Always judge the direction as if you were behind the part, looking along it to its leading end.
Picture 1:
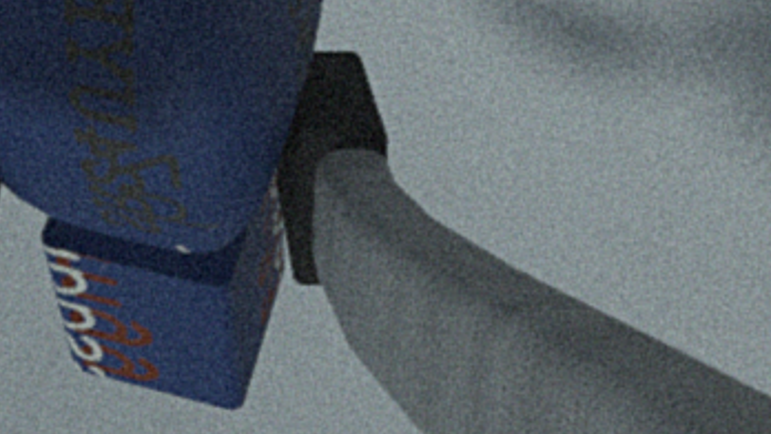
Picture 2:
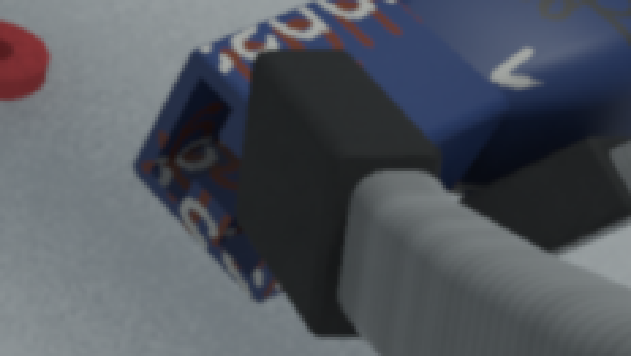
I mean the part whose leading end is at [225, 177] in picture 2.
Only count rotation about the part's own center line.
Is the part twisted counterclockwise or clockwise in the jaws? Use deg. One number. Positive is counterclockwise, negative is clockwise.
-18.5

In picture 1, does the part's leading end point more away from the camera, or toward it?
away
